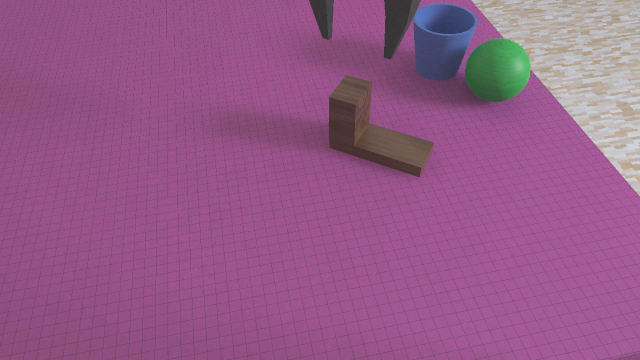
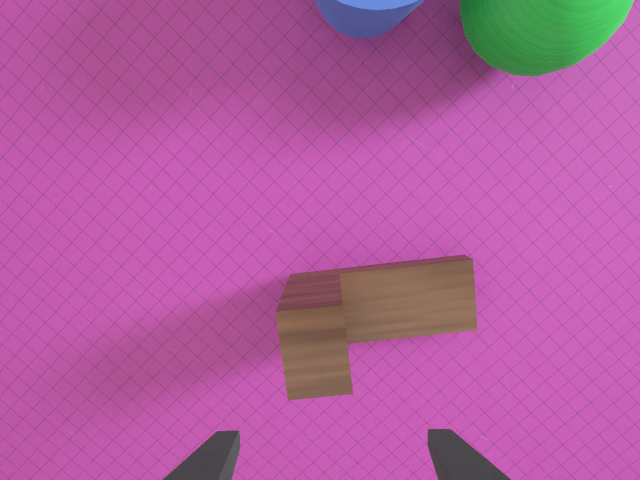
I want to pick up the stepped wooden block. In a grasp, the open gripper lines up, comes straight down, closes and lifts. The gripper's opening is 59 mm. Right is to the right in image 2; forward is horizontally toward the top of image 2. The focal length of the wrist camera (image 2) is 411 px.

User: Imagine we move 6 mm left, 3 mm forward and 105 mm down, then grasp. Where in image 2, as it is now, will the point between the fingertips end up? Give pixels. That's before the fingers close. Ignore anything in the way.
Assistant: (320, 315)

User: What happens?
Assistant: It's held firmly, and lifts cleanly.
